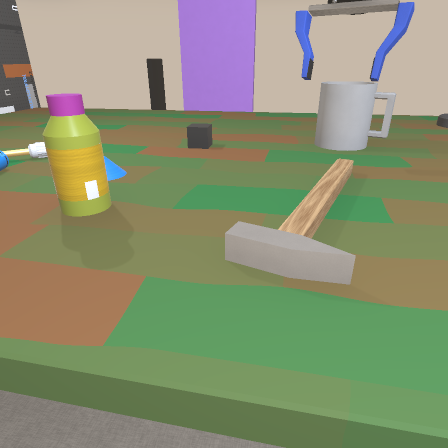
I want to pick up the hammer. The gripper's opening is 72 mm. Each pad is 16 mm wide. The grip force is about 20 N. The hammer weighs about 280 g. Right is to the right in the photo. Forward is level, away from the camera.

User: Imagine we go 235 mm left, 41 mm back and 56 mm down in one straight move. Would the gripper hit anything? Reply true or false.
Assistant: false
